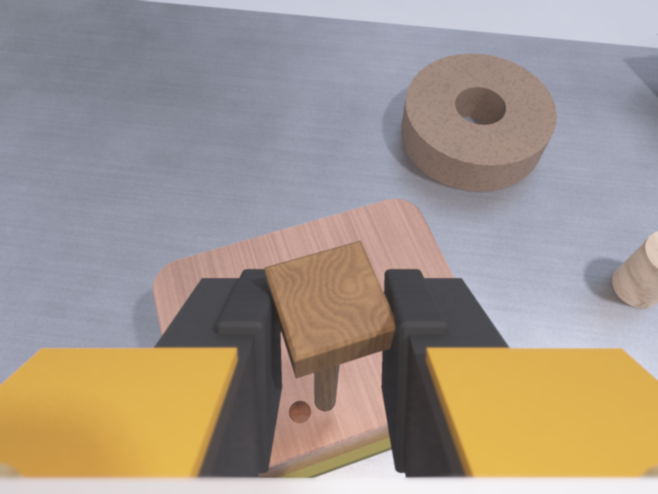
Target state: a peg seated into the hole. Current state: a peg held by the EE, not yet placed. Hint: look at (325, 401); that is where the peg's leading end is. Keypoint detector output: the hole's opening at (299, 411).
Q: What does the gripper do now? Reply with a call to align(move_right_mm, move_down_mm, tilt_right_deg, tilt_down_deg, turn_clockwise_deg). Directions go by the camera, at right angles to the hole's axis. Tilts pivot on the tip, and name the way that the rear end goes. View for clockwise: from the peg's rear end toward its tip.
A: align(-6.0, -0.7, -1, 2, 0)
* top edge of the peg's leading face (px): (325, 393)
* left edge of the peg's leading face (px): (317, 401)
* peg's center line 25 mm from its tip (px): (326, 360)
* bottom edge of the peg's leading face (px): (325, 409)
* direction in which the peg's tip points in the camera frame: [-0.02, 0.52, 0.85]
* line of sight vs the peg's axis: 16°
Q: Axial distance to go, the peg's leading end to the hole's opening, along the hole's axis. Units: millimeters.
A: Hard to tell from nearly end-on: about 2 to 17 mm. A look from the side would help.
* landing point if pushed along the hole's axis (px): (325, 414)
